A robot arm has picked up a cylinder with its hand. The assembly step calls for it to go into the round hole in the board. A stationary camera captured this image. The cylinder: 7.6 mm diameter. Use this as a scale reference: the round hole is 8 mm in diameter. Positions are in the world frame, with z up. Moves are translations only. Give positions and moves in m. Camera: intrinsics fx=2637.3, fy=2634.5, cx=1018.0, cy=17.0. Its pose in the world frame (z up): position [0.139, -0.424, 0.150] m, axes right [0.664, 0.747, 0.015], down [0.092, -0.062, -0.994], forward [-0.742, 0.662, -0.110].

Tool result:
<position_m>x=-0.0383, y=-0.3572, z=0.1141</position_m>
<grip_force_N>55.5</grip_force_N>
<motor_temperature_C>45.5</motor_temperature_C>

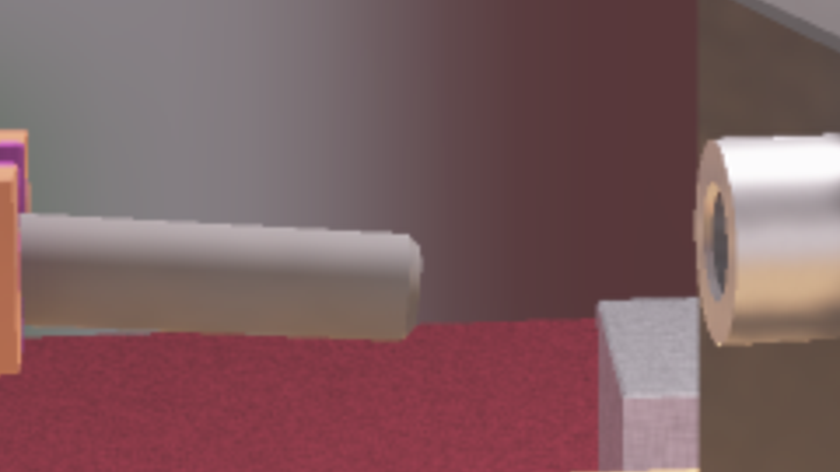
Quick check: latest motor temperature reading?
45.5 C
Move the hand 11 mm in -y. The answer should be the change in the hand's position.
x=0.0000, y=-0.0110, z=0.0000
